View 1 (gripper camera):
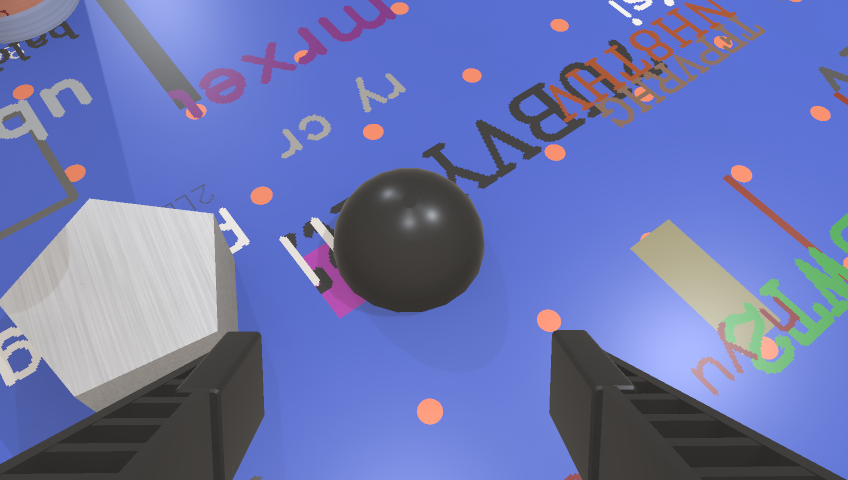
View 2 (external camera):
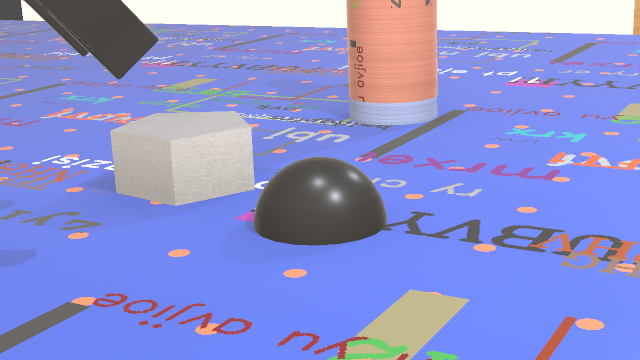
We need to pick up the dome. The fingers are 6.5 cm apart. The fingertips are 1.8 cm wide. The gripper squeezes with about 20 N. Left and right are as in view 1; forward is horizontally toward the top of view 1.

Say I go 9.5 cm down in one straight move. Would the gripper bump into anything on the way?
Yes.
